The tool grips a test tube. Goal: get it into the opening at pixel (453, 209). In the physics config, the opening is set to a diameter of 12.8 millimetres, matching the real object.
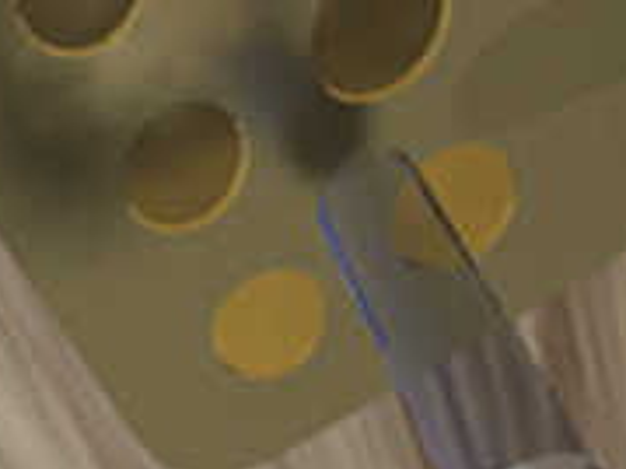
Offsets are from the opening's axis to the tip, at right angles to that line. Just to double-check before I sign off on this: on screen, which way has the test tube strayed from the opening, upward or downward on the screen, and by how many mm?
Upward, 4.4 mm

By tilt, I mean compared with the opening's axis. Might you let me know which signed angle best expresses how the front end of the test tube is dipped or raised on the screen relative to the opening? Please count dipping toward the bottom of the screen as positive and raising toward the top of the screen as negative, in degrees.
-5°

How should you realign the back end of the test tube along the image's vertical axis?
Tilt it up

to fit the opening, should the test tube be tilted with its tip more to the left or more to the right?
right

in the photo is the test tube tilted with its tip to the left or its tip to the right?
left

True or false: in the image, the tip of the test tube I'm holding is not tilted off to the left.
False

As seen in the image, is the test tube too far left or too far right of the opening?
Too far left

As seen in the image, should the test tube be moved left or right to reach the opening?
Right

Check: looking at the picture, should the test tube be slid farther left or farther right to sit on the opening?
Farther right
